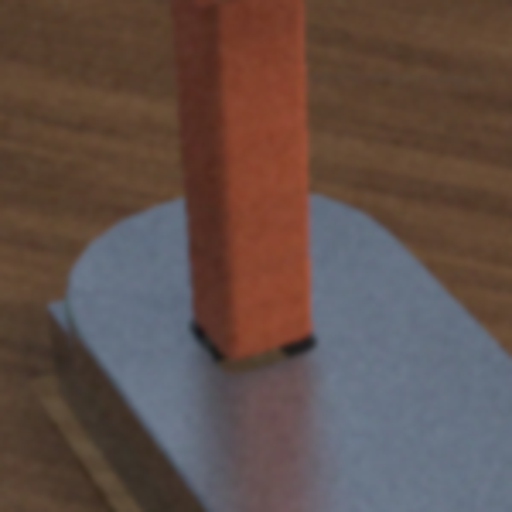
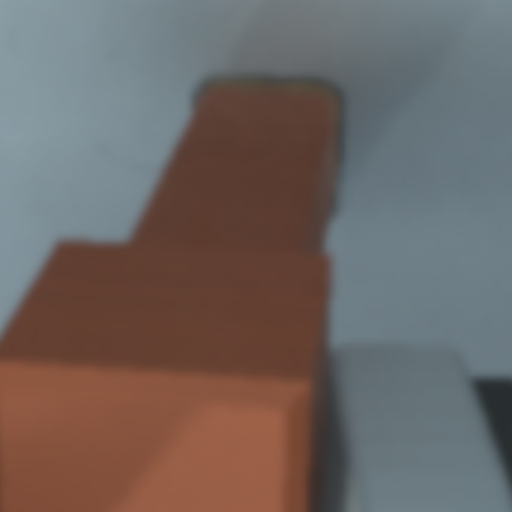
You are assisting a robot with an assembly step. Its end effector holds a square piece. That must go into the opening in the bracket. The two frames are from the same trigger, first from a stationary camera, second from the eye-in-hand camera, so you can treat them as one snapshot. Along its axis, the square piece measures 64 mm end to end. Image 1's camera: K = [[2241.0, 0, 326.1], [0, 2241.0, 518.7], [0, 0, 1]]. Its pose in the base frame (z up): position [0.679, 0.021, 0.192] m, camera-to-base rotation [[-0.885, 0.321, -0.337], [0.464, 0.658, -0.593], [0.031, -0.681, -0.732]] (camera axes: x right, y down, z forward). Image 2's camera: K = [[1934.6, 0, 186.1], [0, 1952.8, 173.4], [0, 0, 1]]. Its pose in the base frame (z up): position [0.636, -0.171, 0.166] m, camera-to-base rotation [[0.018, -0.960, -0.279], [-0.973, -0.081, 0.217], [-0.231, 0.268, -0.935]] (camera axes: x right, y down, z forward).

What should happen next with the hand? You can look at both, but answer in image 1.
It's lined up and straight, so guide it straight in.
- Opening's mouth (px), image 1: [252, 333]
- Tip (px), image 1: [251, 326]
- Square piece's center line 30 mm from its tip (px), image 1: [240, 90]
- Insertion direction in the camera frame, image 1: [0.02, 0.75, 0.67]
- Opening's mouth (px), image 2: [266, 151]
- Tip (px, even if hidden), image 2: [265, 154]
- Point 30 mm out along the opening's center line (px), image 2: [224, 278]
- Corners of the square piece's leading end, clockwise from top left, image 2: [207, 93], [328, 99], [323, 216], [204, 209]
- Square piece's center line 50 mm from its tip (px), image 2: [181, 409]
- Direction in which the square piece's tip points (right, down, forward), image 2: [0.13, -0.28, 0.95]
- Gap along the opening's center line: 1.1 mm
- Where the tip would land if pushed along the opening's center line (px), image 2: [266, 151]
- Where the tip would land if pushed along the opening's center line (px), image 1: [252, 333]
